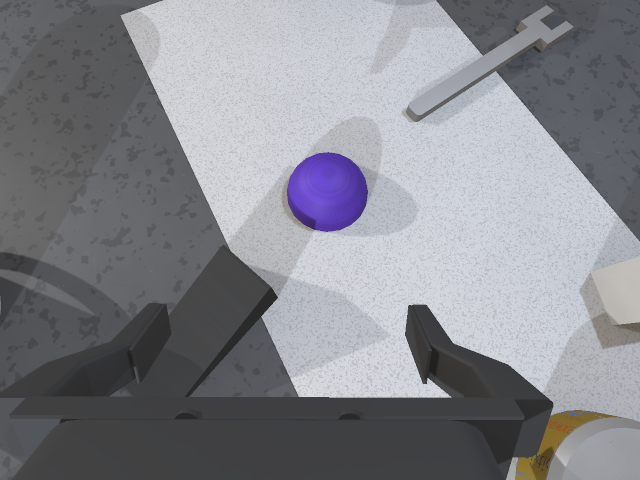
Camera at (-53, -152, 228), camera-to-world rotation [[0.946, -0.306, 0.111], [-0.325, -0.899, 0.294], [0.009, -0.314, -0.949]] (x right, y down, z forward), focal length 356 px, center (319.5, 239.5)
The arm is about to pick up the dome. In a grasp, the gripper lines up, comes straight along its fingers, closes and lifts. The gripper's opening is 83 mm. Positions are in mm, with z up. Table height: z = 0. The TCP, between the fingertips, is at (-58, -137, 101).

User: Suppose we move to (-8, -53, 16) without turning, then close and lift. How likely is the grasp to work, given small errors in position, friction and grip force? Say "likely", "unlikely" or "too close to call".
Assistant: too close to call
